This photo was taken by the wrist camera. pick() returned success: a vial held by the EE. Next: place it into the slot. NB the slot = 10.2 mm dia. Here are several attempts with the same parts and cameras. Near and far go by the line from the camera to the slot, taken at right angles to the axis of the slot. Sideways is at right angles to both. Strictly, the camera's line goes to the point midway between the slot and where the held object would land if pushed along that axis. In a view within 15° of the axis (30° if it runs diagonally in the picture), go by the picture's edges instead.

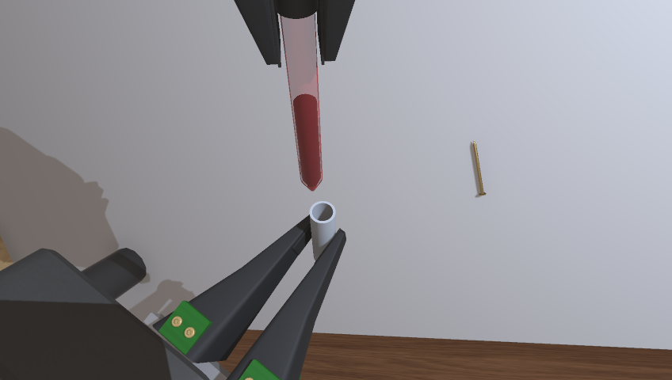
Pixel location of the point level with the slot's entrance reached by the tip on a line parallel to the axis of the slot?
(314, 213)
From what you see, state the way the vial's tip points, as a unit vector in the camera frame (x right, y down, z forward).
[0.00, 0.57, 0.82]

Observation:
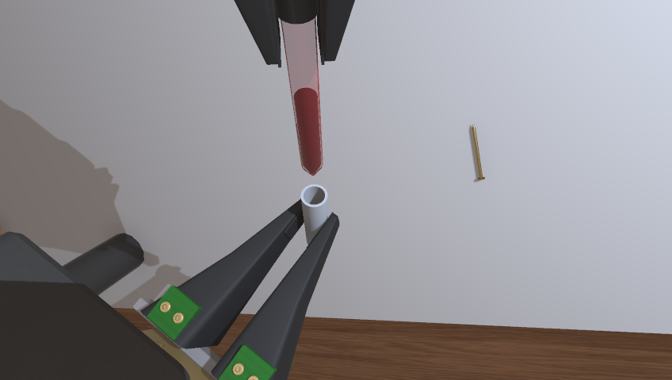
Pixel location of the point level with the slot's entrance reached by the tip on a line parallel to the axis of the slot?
(314, 188)
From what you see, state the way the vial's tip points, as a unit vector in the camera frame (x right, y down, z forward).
[0.00, 0.47, 0.88]

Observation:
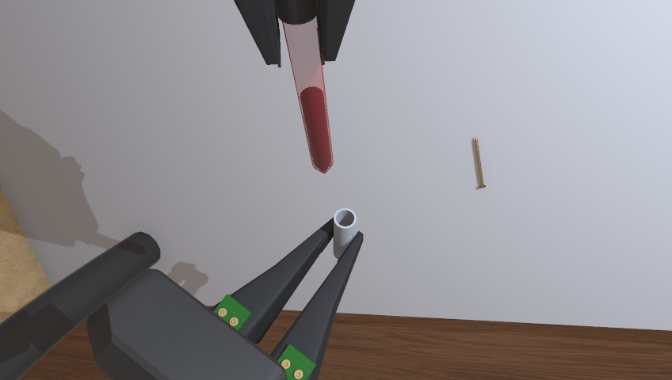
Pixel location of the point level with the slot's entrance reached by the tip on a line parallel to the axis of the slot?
(325, 219)
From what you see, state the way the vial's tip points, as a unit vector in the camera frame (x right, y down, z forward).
[0.05, 0.46, 0.89]

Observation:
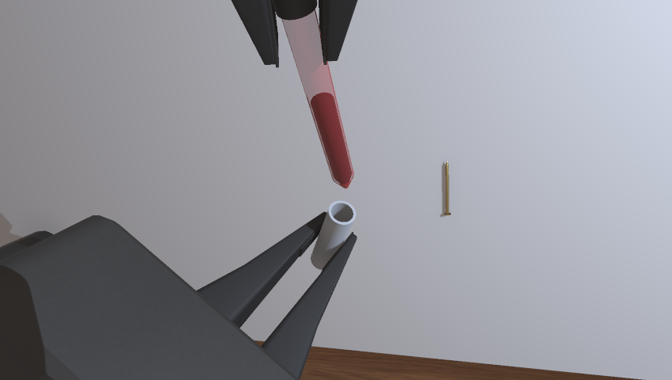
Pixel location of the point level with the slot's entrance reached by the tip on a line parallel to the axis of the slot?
(340, 199)
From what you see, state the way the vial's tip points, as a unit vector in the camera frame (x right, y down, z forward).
[0.17, 0.55, 0.81]

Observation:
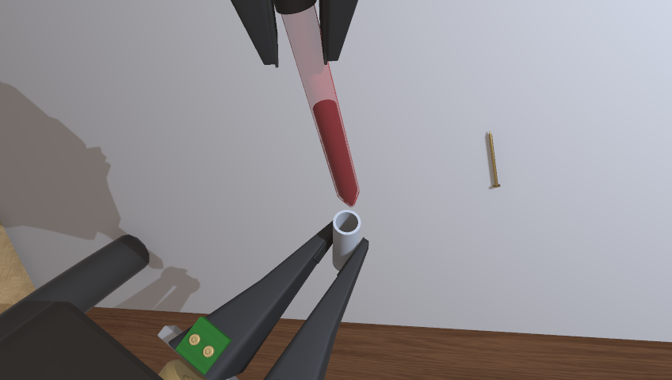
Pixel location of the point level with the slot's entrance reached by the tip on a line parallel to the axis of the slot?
(350, 221)
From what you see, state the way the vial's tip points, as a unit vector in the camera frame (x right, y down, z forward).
[0.20, 0.66, 0.72]

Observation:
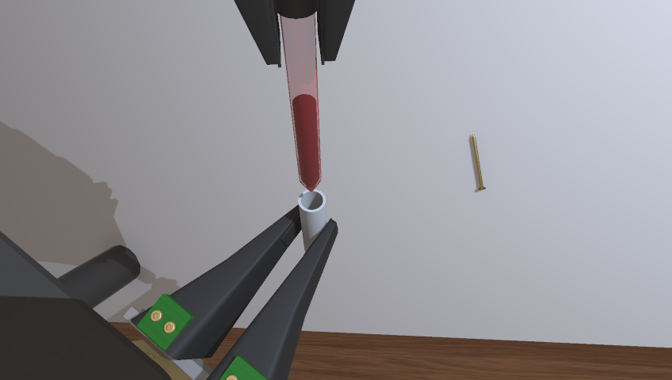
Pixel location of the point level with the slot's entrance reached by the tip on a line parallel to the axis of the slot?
(312, 200)
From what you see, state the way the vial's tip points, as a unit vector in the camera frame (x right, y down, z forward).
[-0.01, 0.57, 0.82]

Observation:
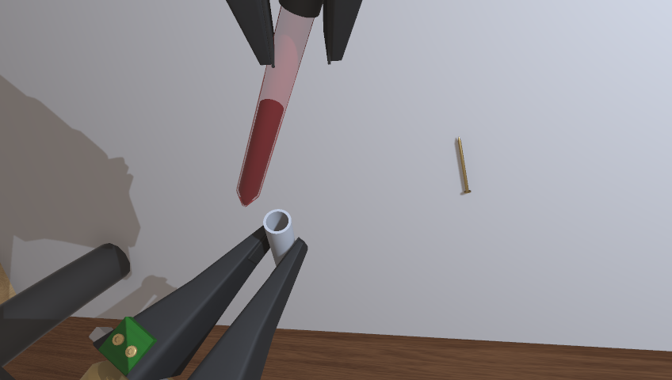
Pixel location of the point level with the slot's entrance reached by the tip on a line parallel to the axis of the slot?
(251, 224)
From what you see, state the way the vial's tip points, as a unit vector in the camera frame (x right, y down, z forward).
[-0.33, 0.65, 0.68]

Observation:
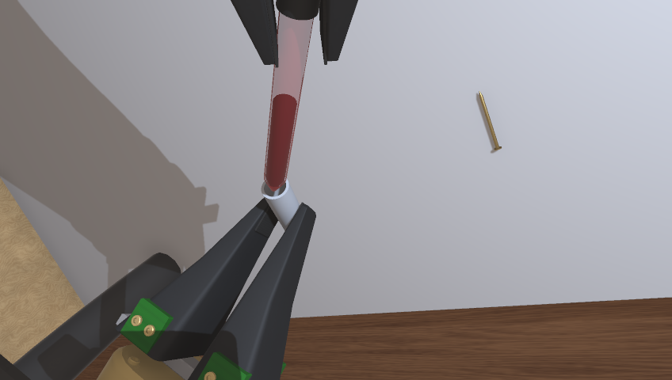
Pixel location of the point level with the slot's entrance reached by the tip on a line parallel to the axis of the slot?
(274, 191)
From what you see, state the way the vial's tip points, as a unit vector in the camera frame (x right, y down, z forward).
[-0.20, 0.57, 0.80]
